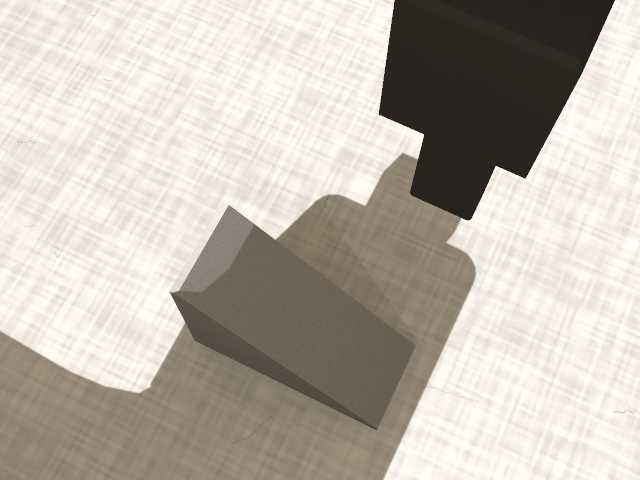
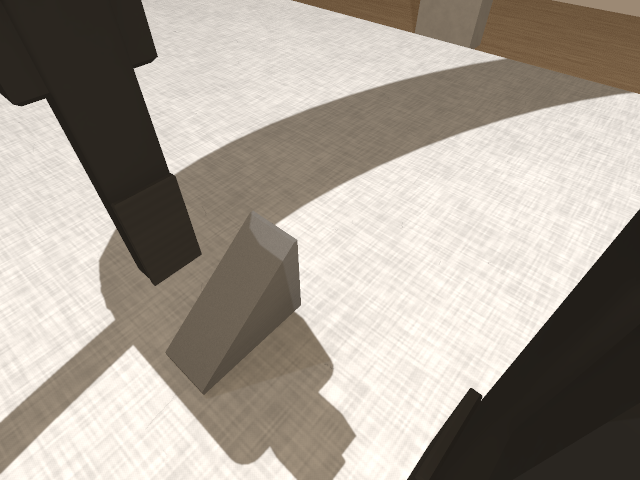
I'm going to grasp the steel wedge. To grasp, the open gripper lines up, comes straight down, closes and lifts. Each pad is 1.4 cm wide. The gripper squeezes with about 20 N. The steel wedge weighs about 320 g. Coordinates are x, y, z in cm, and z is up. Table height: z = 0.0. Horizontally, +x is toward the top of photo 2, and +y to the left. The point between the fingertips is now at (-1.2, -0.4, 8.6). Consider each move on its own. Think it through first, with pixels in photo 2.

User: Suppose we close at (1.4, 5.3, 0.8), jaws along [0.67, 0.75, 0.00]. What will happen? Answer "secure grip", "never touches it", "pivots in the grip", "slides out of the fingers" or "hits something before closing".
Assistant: Open fingertips: (113, 334) and (204, 443)
Their height above the table: 0.8 cm
Way in: clear.
Between the pads: nothing. They close 1.1 cm to the side of it.
Answer: never touches it

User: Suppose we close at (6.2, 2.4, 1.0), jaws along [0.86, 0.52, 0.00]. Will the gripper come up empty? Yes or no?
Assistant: Open fingertips: (217, 242) and (271, 337)
Their height above the table: 1.0 cm
Way in: clear.
The fingers overlap it by 3.3 cm from their tips.
Width at the pads: 2.9 cm
Once gripped, the pads press on it about 10° from head-on.
Weight: about 320 g
Center of mass: (246, 297), 0.3 cm horizontally from the middle of where it's gripped
The pads can hold that.
Answer: No

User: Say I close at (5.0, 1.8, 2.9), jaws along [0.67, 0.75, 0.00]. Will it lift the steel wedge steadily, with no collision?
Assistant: Open fingertips: (199, 243) and (302, 326)
Their height above the table: 2.9 cm
Way in: clear.
The fingers overlap it by 0.9 cm from their tips.
Width at the pads: 2.6 cm
Once gripped, the pads press on it head-on.
Weight: about 320 g
Center of mass: (246, 297), 0.2 cm horizontally from the middle of where it's gripped
The pads can hold that.
Answer: Yes.
